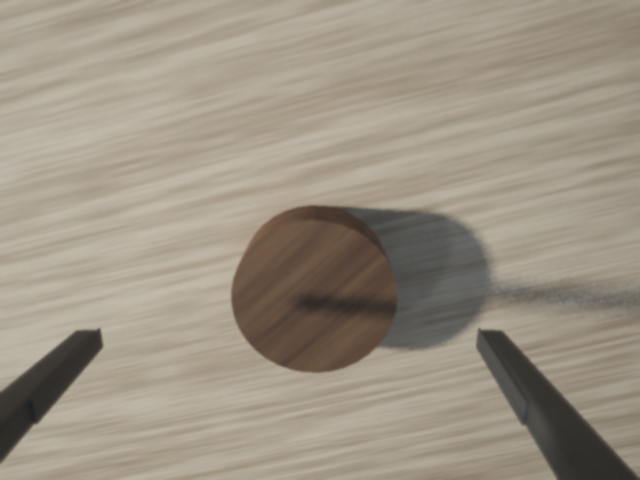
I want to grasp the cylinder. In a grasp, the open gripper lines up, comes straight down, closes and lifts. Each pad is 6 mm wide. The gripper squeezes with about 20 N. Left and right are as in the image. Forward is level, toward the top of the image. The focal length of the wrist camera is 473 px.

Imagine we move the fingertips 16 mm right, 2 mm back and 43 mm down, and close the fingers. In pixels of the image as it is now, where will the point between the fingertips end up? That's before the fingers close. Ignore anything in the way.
(340, 285)

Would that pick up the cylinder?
Yes.

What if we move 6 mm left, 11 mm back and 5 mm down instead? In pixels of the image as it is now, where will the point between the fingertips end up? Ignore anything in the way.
(271, 359)

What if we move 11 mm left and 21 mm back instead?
(253, 401)
